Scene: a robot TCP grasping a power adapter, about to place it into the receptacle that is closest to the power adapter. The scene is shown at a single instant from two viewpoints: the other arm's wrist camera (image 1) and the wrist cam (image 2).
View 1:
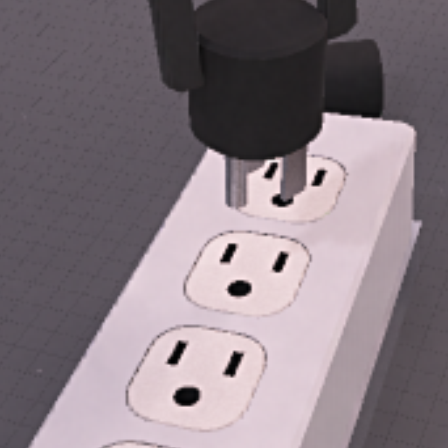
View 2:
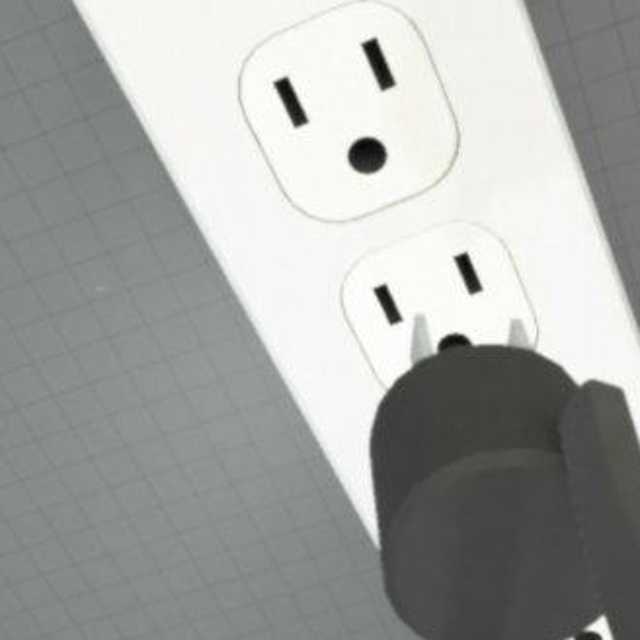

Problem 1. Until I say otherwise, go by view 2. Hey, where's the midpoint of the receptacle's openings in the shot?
[440, 317]
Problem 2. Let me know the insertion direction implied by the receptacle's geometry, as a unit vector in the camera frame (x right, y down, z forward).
[-0.02, -0.57, 0.82]
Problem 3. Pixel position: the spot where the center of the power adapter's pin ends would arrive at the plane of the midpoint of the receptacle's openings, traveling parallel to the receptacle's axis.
[448, 294]
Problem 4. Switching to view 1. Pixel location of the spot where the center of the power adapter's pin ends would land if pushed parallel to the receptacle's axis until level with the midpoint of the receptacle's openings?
[261, 264]
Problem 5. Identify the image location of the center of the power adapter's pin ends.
[256, 192]
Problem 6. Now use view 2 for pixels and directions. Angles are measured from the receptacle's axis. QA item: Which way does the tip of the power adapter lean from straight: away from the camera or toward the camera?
The tip leans 2.5° away from the camera.
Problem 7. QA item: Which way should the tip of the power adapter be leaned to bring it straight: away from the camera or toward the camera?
The tip should be leaned 2.5° toward the camera.
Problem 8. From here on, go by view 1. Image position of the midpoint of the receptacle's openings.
[247, 271]
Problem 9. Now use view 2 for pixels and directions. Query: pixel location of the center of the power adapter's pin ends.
[459, 369]
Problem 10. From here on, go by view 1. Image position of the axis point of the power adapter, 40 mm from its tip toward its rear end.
[256, 28]
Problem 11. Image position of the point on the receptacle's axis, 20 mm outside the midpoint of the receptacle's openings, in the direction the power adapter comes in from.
[241, 203]
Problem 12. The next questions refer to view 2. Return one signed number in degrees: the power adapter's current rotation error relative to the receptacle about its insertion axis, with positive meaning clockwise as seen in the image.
28.1
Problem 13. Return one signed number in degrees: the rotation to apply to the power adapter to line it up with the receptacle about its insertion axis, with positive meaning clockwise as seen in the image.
-28.1
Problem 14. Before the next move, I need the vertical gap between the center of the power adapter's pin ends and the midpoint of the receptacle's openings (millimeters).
21.0 mm
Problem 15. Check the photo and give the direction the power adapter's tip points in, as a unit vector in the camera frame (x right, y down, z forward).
[-0.06, -0.53, 0.85]
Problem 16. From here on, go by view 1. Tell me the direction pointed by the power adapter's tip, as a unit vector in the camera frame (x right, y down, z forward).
[-0.01, 0.77, 0.64]
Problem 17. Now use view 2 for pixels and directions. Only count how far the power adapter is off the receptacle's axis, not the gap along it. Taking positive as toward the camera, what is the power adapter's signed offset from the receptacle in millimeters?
+3.6 mm
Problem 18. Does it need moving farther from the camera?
Yes.
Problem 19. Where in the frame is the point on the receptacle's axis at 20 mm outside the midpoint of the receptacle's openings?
[451, 390]
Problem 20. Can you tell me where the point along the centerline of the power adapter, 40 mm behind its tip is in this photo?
[507, 552]
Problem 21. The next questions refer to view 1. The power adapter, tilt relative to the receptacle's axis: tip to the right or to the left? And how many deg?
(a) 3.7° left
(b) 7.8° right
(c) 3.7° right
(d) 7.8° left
a
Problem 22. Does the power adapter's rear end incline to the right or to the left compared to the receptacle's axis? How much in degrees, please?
Right, 3.7°
